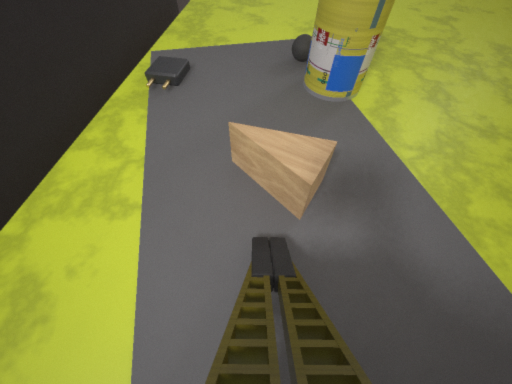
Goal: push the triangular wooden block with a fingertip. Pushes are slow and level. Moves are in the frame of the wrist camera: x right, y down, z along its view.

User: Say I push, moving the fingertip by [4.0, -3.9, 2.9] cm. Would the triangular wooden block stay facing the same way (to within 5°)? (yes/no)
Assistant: no
